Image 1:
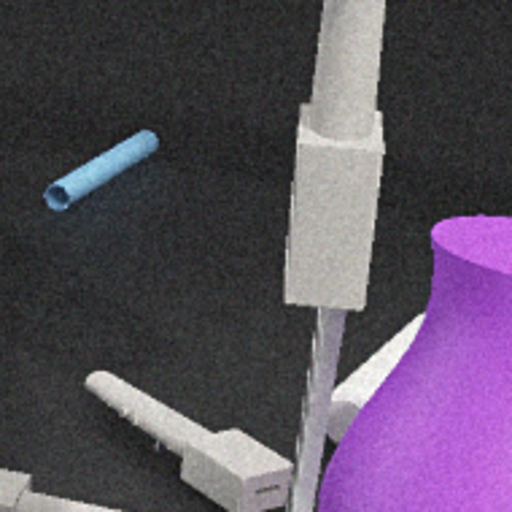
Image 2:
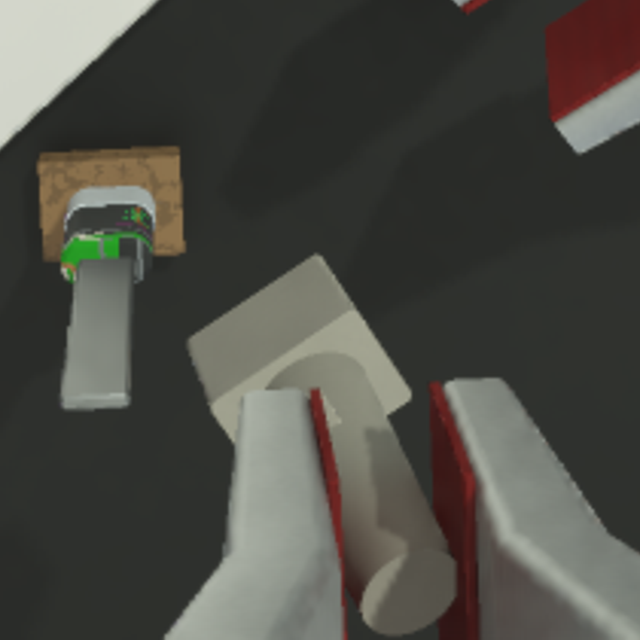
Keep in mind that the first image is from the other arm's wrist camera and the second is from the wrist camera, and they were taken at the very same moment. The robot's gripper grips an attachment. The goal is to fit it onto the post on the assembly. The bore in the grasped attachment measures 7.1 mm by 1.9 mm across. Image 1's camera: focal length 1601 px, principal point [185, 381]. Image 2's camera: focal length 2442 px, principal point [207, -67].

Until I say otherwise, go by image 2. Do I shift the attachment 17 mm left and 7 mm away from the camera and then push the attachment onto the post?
No. Swing the attachment's back end 5° left, pivoting on its leading end. Turn it 30° clockwise, as seen from its back end. Then make that move, and guide it straight on.

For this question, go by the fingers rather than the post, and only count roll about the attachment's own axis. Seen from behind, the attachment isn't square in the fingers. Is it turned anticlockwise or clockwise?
anticlockwise

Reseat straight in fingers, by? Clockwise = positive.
+30°
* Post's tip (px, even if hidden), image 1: [337, 278]
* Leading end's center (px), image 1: [323, 283]
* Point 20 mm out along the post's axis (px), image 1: [362, 126]
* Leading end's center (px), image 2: [278, 337]
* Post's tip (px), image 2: [94, 403]
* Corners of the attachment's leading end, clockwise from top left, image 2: [183, 340], [317, 251], [372, 333], [239, 423]
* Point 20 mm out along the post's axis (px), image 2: [87, 475]
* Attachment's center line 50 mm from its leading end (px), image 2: [381, 535]
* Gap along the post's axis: 5 mm
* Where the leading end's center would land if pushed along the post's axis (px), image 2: [275, 321]
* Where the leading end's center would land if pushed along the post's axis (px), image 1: [316, 324]
